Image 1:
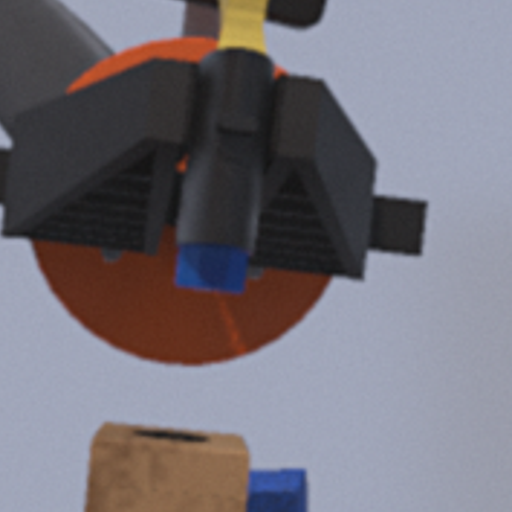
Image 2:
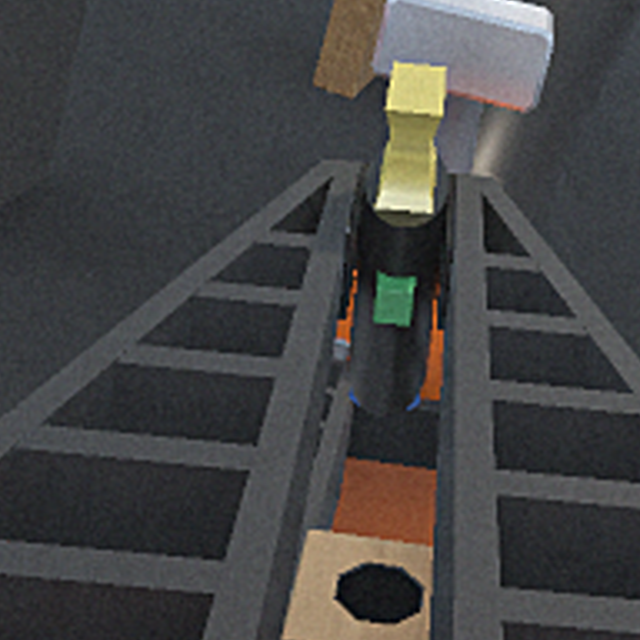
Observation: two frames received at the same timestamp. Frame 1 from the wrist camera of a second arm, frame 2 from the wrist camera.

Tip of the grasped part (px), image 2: x=384, y=394
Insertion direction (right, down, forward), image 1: [-0.10, 1.00, 0.00]

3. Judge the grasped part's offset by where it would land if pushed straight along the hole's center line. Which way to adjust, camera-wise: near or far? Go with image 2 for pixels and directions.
Near.
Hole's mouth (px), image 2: x=379, y=592
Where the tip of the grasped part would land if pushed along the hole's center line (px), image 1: x=193, y=446
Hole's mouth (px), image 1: x=172, y=435
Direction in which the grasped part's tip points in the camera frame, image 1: [-0.12, 0.99, -0.02]
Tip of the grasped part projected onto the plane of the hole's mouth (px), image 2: x=364, y=538
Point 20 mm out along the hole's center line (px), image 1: x=185, y=298
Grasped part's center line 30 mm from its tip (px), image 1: x=235, y=71

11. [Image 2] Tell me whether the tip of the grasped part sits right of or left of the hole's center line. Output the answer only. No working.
Left
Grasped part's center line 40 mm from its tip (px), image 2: x=415, y=108

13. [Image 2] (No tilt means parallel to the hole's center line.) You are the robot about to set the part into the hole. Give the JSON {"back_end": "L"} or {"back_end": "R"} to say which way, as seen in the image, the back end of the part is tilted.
{"back_end": "L"}

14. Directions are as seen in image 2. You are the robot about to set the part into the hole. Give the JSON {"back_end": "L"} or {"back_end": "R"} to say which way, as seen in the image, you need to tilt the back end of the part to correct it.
{"back_end": "R"}
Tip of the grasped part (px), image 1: x=208, y=289

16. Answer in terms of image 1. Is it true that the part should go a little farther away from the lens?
Yes
